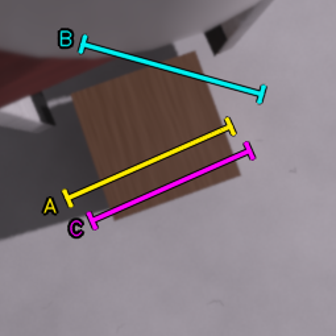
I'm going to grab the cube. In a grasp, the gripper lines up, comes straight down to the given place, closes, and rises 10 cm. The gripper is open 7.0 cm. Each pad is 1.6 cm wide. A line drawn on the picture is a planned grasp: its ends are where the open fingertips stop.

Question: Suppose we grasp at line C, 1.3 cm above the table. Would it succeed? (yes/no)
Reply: yes
